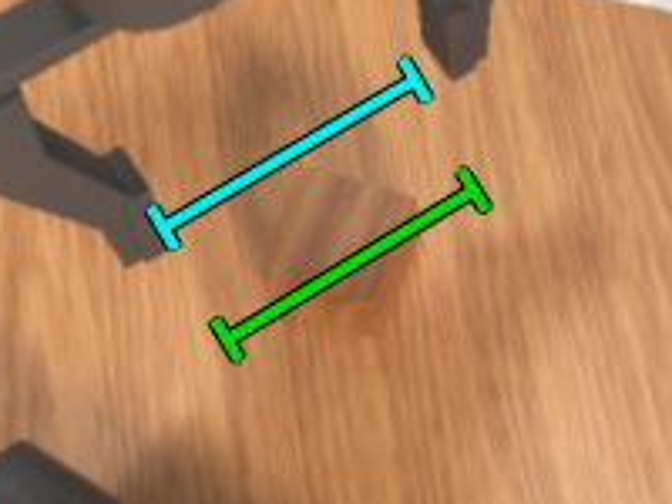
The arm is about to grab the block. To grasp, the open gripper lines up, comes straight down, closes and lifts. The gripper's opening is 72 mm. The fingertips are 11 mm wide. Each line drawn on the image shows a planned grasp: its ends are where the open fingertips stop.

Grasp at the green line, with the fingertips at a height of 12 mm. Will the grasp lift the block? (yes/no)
yes
